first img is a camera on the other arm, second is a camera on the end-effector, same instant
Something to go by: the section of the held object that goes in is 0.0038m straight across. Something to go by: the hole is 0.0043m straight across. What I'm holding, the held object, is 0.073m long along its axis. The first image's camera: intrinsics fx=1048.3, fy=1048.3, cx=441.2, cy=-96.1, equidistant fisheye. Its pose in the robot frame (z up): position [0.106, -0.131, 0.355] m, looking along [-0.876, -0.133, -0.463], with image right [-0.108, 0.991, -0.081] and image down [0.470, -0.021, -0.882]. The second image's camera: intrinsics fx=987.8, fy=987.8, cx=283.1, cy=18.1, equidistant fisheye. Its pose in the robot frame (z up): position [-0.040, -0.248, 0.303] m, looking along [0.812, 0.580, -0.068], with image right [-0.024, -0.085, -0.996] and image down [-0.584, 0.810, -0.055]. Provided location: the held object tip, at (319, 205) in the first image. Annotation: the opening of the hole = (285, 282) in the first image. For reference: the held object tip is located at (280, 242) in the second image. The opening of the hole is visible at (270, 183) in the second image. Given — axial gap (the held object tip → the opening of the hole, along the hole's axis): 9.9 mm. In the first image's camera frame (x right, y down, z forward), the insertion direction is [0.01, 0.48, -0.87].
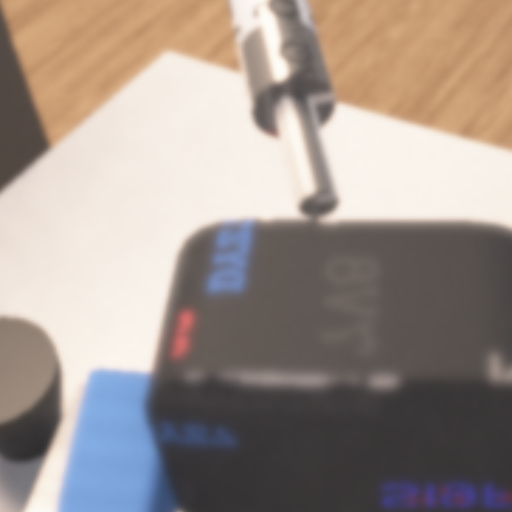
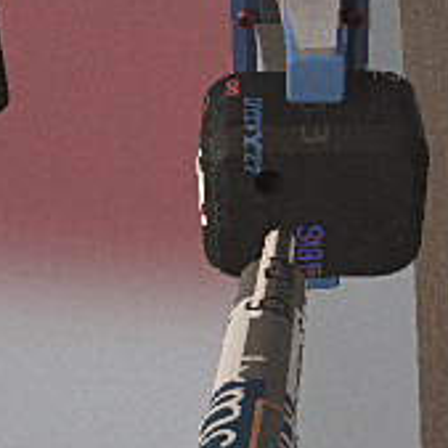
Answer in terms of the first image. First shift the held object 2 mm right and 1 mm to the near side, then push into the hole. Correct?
Not yet. That move goes the wrong way. Tilt the held object's tail end 16 deg right and 2 deg to the far side, pivoting on its tip. Shift the held object 2 mm left and 1 mm to the near side. Then guide it straight in.
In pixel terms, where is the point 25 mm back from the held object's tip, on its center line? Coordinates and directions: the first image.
(272, 23)
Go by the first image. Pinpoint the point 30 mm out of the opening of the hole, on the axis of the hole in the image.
(315, 52)
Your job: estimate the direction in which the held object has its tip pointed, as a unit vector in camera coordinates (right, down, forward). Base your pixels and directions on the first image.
[0.28, 0.53, -0.80]
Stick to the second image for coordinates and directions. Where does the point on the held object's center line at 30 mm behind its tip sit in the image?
(258, 373)
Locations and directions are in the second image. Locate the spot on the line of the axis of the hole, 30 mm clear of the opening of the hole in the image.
(270, 349)
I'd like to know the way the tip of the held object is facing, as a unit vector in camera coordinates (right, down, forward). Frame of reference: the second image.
[0.07, -0.23, 0.97]
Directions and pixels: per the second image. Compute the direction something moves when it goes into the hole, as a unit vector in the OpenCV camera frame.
[-0.01, -0.48, 0.88]
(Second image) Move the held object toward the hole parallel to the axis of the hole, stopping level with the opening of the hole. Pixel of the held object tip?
(280, 193)
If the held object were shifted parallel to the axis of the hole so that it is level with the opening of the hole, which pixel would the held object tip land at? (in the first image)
(310, 293)
